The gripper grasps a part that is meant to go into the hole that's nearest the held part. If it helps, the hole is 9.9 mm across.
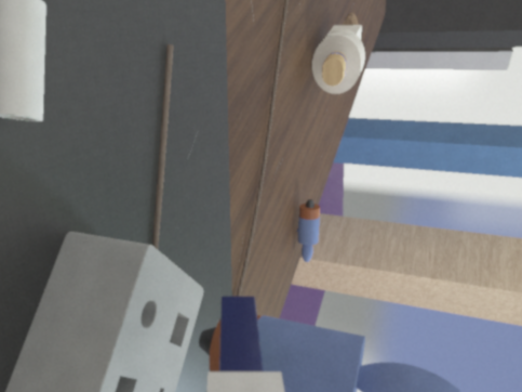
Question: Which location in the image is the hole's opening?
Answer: (149, 314)
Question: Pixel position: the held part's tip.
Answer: (202, 338)
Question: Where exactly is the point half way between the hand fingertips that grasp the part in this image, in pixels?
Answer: (237, 342)
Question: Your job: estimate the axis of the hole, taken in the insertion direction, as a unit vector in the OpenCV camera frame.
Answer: [-0.92, -0.16, 0.35]
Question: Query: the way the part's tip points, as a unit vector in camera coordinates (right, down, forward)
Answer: [-0.92, -0.16, 0.35]
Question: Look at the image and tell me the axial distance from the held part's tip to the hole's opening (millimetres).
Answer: 24.2 mm
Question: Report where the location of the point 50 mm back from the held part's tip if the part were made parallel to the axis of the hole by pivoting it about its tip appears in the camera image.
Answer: (361, 377)
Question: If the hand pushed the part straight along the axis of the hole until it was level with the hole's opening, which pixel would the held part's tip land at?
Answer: (138, 323)
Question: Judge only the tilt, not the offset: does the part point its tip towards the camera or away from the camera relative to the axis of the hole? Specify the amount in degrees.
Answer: 0°
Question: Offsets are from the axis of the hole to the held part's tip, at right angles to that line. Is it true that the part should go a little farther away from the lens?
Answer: Yes
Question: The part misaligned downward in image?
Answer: Yes
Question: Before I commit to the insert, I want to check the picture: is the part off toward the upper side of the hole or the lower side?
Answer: It's off toward the lower side in the picture.
